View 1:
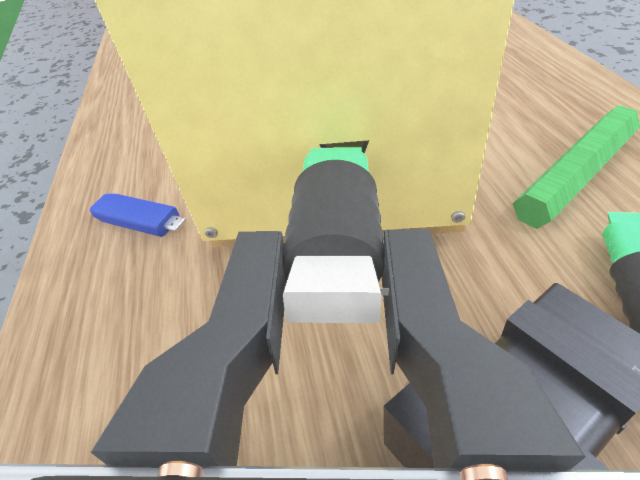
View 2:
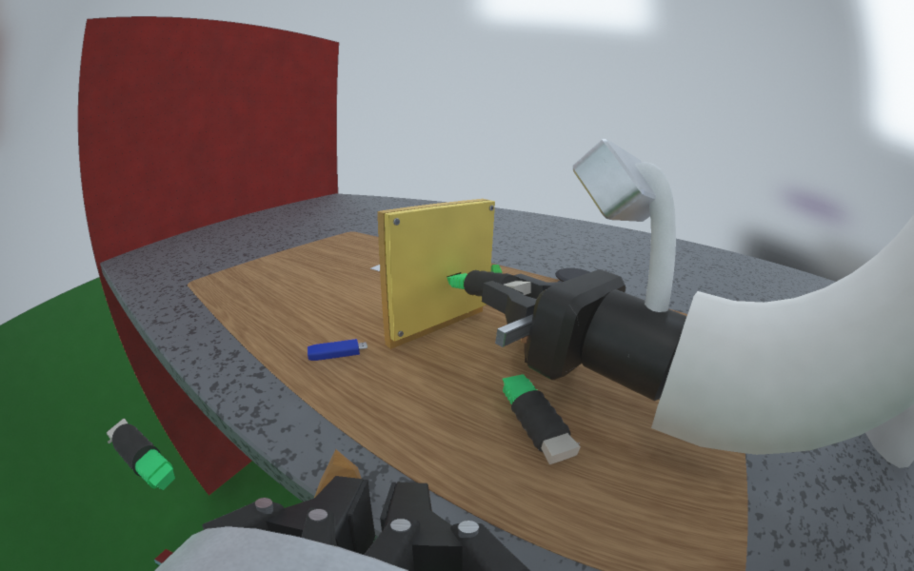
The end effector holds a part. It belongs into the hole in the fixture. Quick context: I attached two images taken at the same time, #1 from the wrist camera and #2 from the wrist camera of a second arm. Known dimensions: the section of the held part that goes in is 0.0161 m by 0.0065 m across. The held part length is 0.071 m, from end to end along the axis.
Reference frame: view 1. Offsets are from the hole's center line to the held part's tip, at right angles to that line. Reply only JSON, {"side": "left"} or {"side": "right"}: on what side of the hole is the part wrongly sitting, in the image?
{"side": "left"}

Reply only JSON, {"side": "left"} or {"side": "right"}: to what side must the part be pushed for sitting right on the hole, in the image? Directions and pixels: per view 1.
{"side": "right"}

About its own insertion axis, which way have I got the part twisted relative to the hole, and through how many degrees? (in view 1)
Clockwise, through 4 degrees.

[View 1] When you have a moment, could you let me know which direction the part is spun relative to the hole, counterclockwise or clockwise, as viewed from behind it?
Clockwise

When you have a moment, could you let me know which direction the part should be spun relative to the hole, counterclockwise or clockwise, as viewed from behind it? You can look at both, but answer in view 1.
Counterclockwise

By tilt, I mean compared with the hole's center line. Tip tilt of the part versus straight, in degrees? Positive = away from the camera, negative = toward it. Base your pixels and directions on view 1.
+12°

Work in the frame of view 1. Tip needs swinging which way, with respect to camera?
Toward the camera.

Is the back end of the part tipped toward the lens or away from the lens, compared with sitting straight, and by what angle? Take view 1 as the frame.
Toward the lens, 12°
